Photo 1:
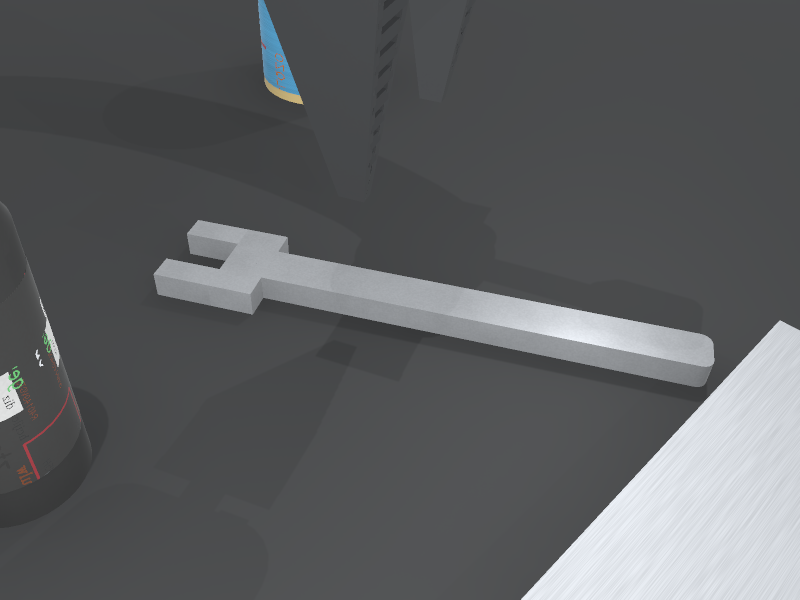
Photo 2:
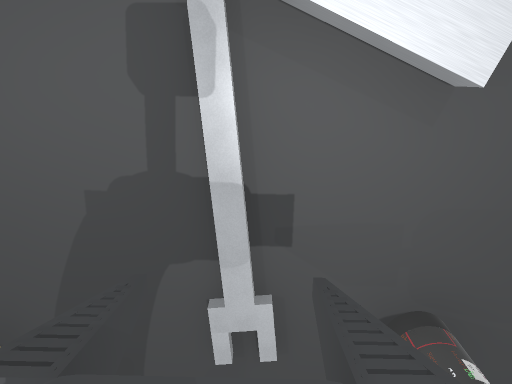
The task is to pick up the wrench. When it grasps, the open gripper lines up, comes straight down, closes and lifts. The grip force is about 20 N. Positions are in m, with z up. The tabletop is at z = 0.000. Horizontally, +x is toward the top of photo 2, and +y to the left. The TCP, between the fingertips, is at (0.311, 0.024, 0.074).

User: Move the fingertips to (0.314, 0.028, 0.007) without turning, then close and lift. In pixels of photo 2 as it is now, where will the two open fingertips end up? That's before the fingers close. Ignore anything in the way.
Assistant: (174, 216) and (290, 218)

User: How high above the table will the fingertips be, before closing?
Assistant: 0.007 m

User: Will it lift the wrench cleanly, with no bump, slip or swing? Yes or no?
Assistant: Yes

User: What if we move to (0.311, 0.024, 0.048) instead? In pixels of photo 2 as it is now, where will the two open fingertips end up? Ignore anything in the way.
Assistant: (163, 253) and (305, 256)

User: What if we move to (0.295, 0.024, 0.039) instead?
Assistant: (169, 278) and (301, 281)

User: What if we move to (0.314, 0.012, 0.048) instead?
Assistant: (189, 247) and (332, 250)
